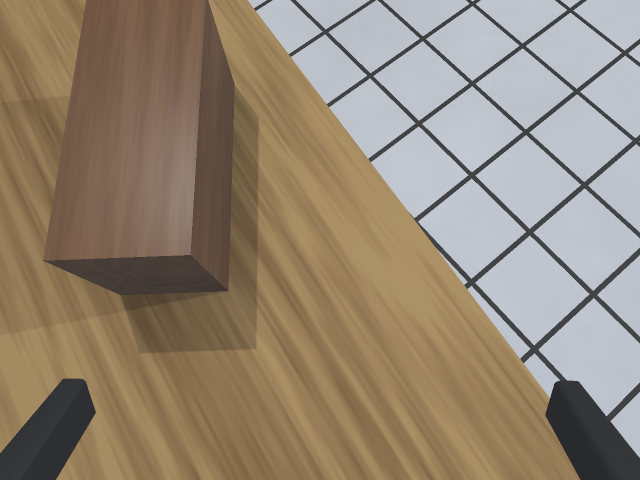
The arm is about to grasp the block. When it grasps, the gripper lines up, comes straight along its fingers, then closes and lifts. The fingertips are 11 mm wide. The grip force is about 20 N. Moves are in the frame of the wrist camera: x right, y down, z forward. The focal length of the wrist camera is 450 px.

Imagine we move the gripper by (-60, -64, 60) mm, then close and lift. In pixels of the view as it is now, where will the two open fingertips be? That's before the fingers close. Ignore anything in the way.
(7, 160) and (292, 158)

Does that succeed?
Yes

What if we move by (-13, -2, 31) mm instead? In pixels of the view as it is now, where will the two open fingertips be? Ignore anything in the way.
(99, 353) and (449, 354)

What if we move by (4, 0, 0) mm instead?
(110, 397) and (569, 399)

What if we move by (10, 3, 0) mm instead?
(133, 411) and (592, 414)

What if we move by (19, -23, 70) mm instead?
(233, 273) and (504, 273)
